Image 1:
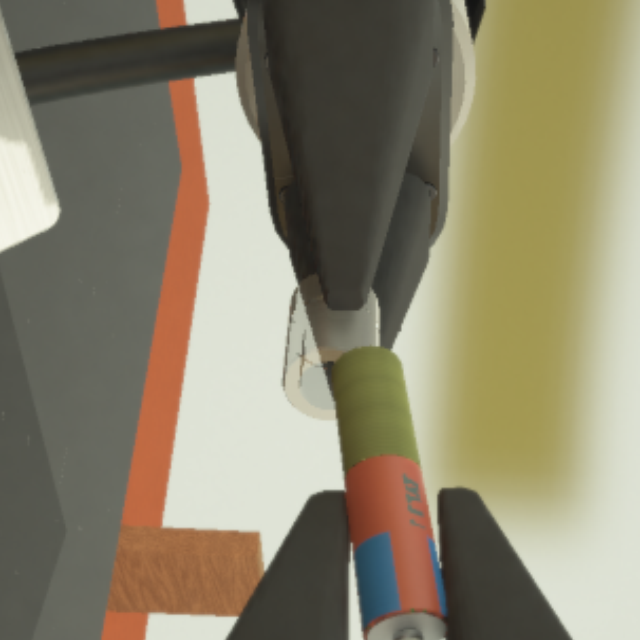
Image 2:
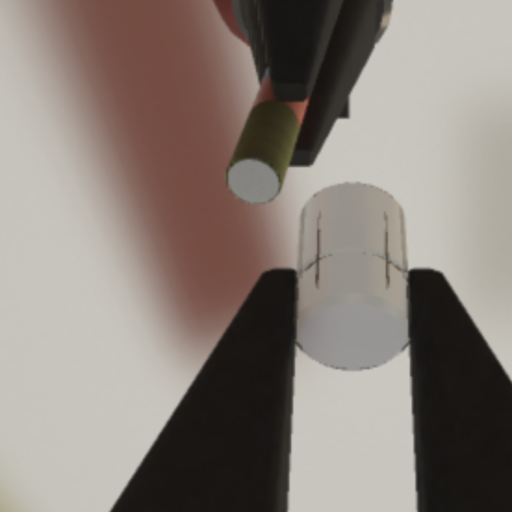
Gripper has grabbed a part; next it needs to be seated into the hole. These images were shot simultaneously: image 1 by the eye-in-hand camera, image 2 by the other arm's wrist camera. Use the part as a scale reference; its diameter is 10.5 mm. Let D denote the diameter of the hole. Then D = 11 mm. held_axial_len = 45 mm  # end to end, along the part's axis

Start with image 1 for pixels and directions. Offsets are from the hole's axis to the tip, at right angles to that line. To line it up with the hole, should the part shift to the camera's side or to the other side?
the other side
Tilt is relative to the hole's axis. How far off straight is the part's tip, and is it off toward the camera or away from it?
5.6°, toward the camera
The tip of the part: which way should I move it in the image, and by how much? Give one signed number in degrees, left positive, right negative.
-6.6°
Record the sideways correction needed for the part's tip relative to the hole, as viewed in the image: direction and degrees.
Right, 6.6°
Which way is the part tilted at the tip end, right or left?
Left
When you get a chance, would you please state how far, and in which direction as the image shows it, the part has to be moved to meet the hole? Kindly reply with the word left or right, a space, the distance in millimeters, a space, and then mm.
left 6 mm
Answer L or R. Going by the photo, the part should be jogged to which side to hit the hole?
L
